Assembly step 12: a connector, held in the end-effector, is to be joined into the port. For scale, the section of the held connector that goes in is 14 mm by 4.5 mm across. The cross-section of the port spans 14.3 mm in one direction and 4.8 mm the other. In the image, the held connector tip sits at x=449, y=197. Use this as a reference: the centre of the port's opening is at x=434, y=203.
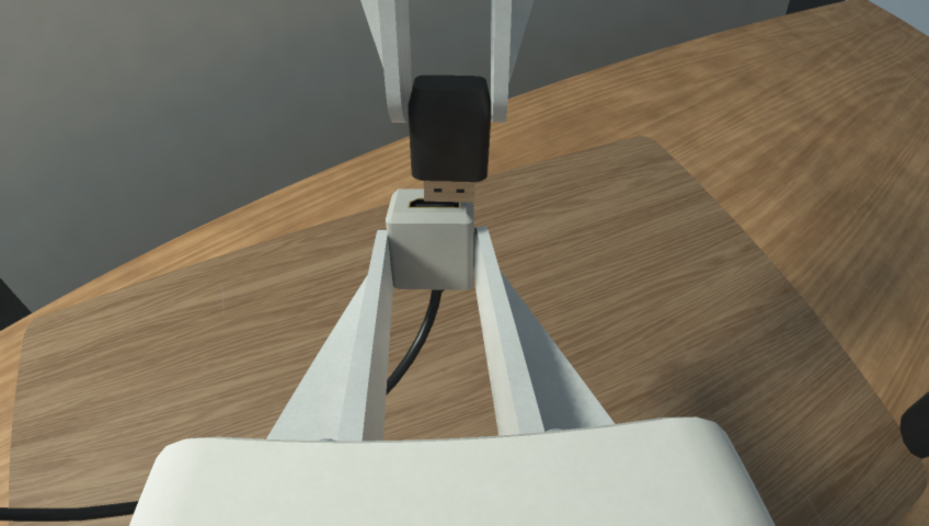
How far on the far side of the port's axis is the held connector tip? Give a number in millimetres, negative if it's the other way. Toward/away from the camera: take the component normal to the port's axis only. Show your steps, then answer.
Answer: Leading end at x=449, y=197, port at x=434, y=203
Gap along the axis ≈ 3.3 mm
Pushed straight in, it lands at x=449, y=207
Its miss has a component of 4.6 px nearer to the camera
Scale that way ≈ 1.8 px/mm
Offset = 4.6 / 1.8 = 2.6 mm
Final answer: -2.6
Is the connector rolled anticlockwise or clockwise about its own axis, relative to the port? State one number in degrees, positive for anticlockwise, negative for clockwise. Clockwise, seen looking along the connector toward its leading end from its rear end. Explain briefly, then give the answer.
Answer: Across its leading end, its midline runs from x=424, y=196 to x=474, y=198
Matched to the port, that would run from x=424, y=196 to x=474, y=198
So it's rolled about 0°
Final answer: 0
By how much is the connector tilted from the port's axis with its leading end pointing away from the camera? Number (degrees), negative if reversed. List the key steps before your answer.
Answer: Leading end at x=449, y=197
30 mm back along its center line: x=450, y=104
If it were straight, that would be at x=447, y=96
The difference has a component of 6.3 px nearer to the camera
At about 1.32 px/mm, that's 6.3 / 1.32 = 4.8 mm
Its rear end leans asin(4.8 / 30) = 9° that way, so its leading end points further from the camera
Final answer: 9
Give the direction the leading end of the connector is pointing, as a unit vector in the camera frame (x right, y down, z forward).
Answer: [-0.01, 0.71, 0.71]
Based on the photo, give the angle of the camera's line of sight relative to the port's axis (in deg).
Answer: 59 degrees
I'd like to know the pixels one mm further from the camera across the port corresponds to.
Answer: 1.8
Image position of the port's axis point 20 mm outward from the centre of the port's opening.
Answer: x=432, y=140
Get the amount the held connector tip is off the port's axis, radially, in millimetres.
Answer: 5.0 mm
